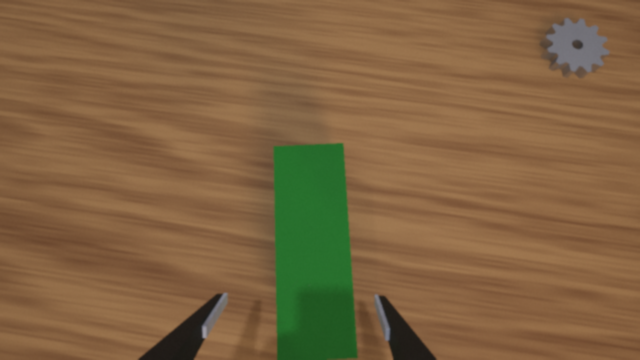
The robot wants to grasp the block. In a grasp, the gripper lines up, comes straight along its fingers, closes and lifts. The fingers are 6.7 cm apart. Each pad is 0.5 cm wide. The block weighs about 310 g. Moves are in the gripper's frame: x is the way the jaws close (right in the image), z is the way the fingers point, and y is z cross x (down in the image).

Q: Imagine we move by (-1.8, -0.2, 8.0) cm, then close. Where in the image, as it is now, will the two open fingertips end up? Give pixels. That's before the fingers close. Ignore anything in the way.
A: (232, 242) and (331, 243)

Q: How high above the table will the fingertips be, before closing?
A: 3.1 cm

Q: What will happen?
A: A finger hits the block on the way in.
